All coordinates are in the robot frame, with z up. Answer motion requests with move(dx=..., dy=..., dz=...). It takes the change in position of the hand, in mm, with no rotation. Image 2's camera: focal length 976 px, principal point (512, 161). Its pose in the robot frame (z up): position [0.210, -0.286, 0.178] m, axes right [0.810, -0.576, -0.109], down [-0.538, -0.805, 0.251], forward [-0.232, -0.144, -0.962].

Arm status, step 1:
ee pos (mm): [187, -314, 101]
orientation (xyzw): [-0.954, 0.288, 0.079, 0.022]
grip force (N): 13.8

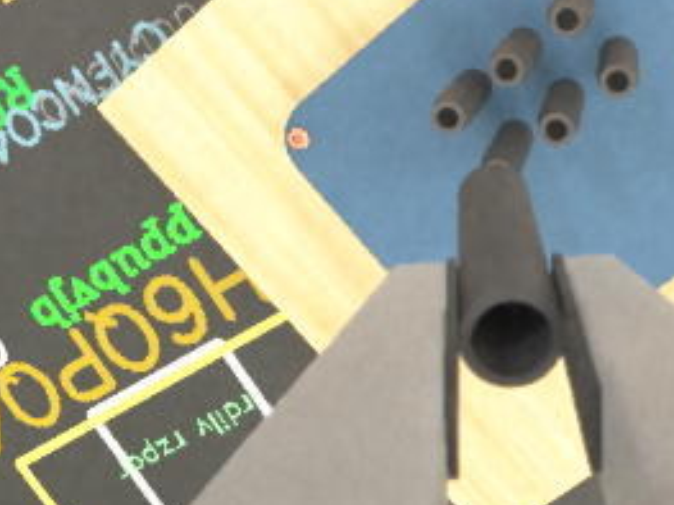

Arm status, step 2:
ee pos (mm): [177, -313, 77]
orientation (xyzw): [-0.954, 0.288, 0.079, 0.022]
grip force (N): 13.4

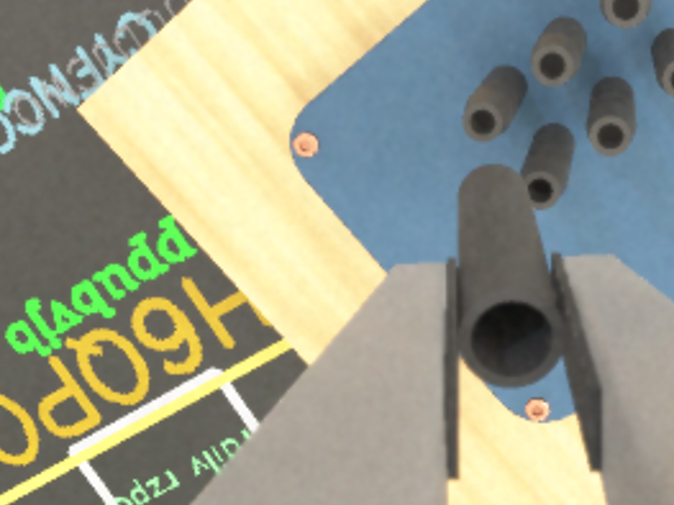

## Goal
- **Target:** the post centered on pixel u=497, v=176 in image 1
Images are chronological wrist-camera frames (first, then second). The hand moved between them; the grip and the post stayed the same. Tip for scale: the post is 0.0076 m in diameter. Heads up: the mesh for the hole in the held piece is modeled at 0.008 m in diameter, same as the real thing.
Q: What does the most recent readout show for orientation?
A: [-0.954, 0.288, 0.079, 0.022]

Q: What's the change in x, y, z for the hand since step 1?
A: [-10, 1, -24]

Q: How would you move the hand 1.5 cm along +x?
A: move(dx=15, dy=0, dz=0)
